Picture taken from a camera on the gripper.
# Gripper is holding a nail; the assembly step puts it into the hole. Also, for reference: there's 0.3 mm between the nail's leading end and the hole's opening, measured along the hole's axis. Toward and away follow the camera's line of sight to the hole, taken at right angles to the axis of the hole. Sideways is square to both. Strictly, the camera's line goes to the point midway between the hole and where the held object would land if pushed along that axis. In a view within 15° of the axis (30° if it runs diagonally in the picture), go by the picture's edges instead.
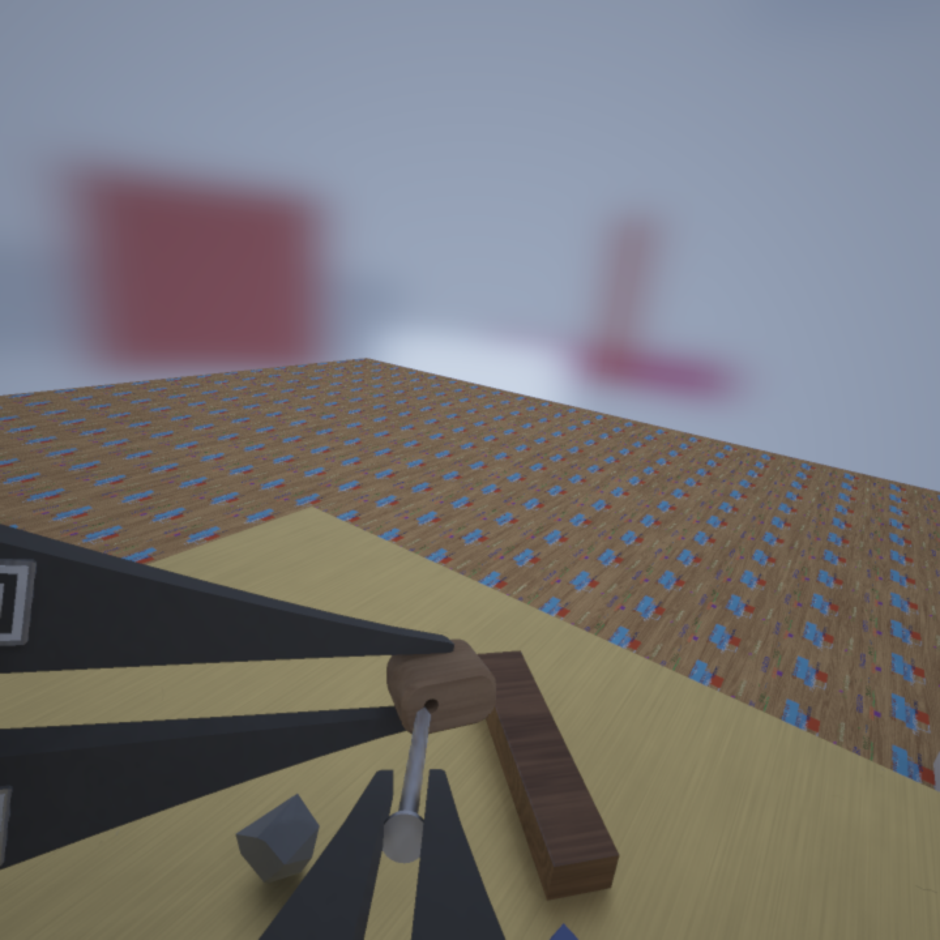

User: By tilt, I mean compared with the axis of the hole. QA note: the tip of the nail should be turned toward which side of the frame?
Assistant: Left
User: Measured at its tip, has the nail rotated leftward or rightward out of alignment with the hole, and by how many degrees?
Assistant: Rightward, 12.8°
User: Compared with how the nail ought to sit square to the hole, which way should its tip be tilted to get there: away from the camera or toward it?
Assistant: Toward it
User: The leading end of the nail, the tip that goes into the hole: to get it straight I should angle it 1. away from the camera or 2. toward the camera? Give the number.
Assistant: 2
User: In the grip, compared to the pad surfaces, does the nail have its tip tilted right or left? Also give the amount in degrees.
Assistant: 0.0°
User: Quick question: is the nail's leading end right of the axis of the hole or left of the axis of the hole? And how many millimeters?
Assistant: Left, 2 mm
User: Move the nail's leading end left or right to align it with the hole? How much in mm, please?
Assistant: Right, 2 mm
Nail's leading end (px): (424, 708)
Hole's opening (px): (431, 706)
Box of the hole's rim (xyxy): [423, 698, 438, 713]
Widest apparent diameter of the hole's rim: 16 px
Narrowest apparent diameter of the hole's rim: 13 px
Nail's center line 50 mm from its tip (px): (405, 827)
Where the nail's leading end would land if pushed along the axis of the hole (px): (424, 707)
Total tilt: 22.0°
